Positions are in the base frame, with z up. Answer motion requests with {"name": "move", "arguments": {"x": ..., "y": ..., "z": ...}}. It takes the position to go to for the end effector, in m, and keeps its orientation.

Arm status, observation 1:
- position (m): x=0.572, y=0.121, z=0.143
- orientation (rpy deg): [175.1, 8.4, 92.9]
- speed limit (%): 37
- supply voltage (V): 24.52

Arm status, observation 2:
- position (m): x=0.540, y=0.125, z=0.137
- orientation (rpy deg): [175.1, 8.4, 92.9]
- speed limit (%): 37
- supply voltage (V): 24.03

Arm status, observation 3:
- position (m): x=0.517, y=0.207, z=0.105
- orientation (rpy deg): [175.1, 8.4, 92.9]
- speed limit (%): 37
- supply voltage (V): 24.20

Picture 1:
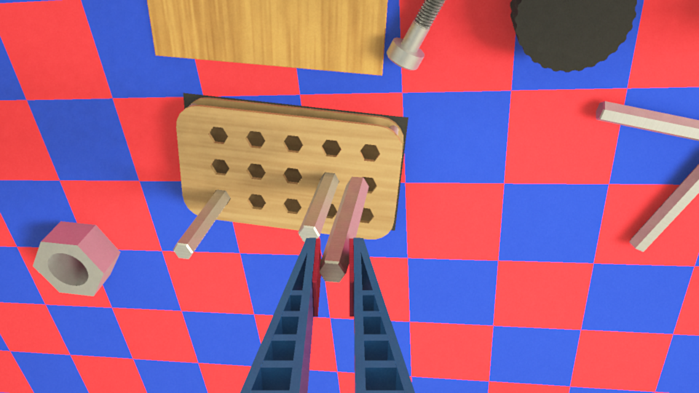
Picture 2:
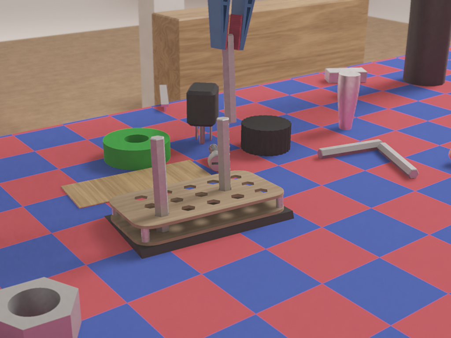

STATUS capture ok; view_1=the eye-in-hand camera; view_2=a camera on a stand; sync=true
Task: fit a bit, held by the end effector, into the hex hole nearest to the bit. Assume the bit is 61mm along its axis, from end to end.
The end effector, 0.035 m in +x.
{"name": "move", "arguments": {"x": 0.552, "y": 0.207, "z": 0.105}}
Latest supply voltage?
24.20 V
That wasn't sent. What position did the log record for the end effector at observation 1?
x=0.572, y=0.121, z=0.143
